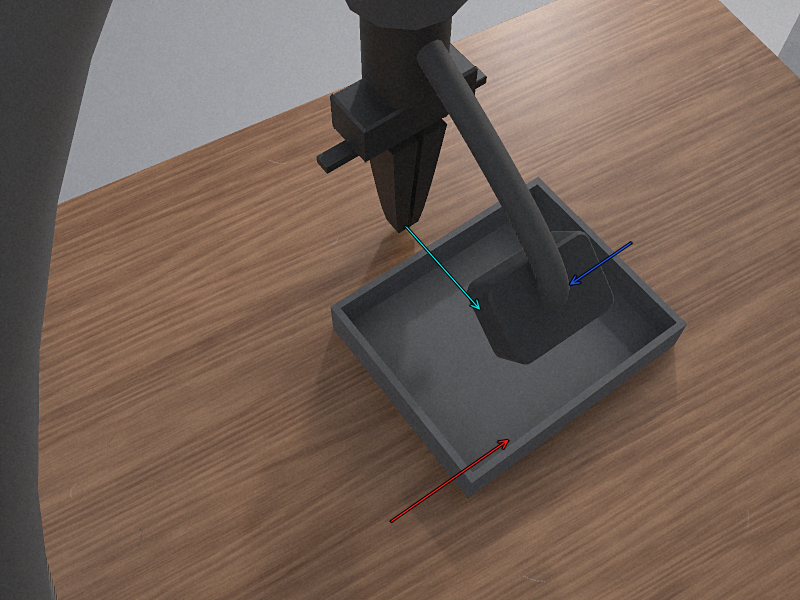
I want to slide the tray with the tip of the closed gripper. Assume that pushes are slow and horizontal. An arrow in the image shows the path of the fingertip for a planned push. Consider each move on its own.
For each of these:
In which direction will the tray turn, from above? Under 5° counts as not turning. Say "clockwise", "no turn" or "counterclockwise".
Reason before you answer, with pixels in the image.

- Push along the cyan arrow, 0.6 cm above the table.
Center of mass: (504, 330)
Path: (406, 226) to (479, 308)
Looking along the push, its line passes 0.2 cm right of the center of mass.
That leaves almost no lever to turn it.
Answer: no turn

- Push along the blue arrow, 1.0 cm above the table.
Center of mass: (504, 330)
Path: (630, 242) to (571, 283)
The line of the push goes through the center of mass.
That leaves almost no lever to turn it.
Answer: no turn
